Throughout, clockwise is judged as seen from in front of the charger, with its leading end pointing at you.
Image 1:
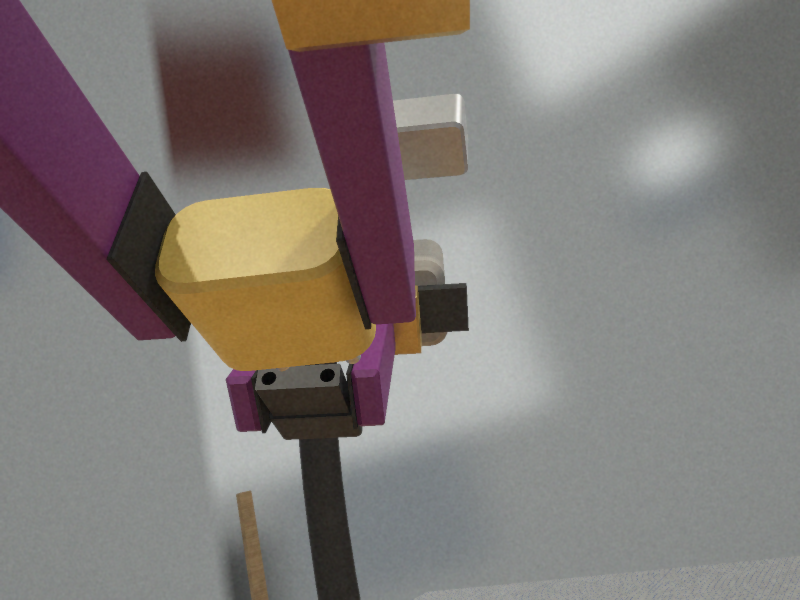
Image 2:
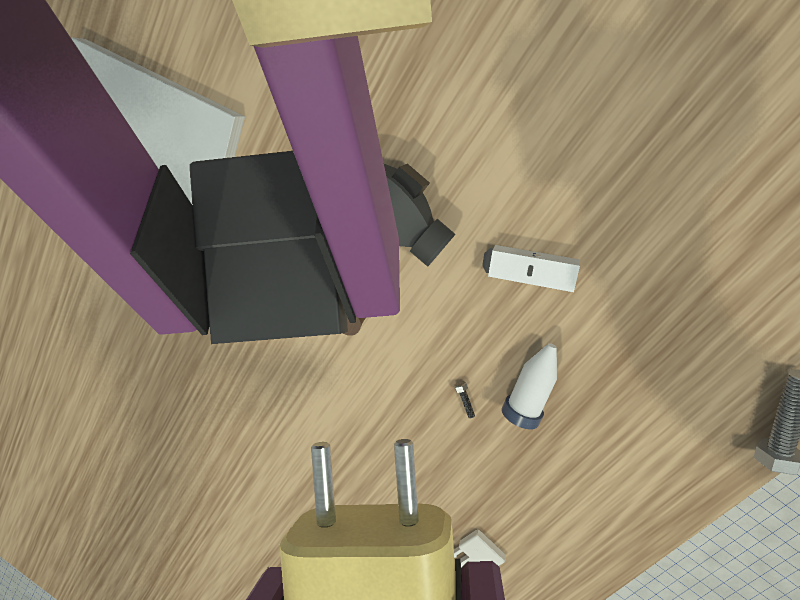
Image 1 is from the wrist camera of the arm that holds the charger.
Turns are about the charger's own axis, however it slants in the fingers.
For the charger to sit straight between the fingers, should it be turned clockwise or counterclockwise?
Counterclockwise
